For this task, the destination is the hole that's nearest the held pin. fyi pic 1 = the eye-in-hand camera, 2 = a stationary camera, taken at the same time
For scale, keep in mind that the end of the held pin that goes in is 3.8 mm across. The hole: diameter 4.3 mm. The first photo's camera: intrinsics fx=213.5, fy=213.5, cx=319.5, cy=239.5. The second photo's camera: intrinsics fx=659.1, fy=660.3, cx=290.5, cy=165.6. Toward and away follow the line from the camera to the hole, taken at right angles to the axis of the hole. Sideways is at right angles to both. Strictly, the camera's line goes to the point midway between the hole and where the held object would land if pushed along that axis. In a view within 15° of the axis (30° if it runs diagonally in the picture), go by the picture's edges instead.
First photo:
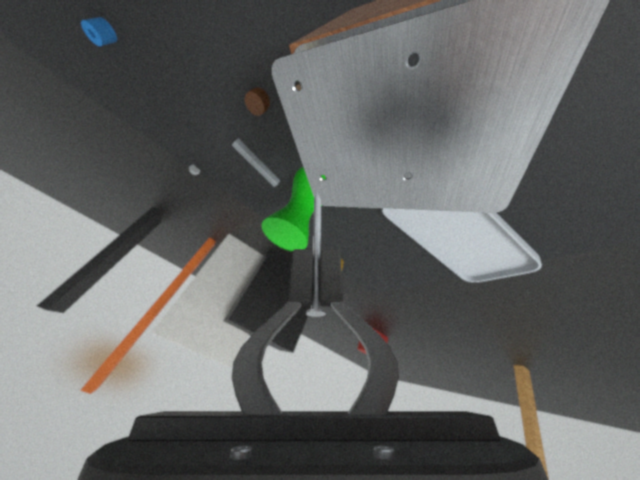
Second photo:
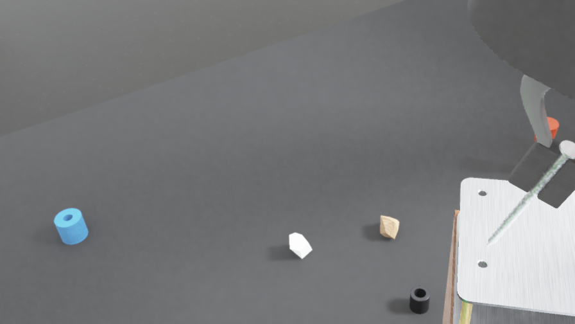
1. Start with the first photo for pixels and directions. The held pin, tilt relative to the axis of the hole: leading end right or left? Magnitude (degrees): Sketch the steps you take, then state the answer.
Leading end at (317, 192)
50 mm back along its center line: (316, 263)
If it were straight, that would be at (281, 256)
The difference has a component of 33.9 px right
At about 2.02 px/mm, that's 33.9 / 2.02 = 16.8 mm
Its tail end leans asin(16.8 / 50) = 20° that way, so its leading end points left
Final answer: Left, 20°
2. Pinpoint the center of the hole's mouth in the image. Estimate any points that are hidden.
(323, 178)
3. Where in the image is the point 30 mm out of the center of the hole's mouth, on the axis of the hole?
(305, 208)
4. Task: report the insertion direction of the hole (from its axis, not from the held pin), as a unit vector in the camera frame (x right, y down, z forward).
[0.35, -0.75, 0.56]
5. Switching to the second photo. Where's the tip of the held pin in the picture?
(487, 246)
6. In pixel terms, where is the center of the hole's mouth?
(482, 263)
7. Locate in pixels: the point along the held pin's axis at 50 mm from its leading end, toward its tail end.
(539, 185)
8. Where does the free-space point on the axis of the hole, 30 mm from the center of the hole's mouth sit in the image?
(489, 220)
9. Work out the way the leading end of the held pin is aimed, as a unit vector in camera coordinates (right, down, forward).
[-0.21, 0.60, 0.77]
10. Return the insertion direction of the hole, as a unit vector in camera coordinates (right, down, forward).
[0.08, 0.76, 0.64]
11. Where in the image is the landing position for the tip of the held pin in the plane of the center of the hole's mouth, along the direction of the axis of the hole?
(484, 265)
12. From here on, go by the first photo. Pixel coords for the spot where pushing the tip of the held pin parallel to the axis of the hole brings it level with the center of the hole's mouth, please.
(324, 179)
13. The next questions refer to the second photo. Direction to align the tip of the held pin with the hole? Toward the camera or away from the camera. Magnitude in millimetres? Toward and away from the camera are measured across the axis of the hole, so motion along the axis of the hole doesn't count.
Away, 1.0 mm
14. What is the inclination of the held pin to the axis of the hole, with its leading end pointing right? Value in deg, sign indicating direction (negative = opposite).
-20
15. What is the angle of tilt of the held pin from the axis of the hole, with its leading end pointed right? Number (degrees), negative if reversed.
-20
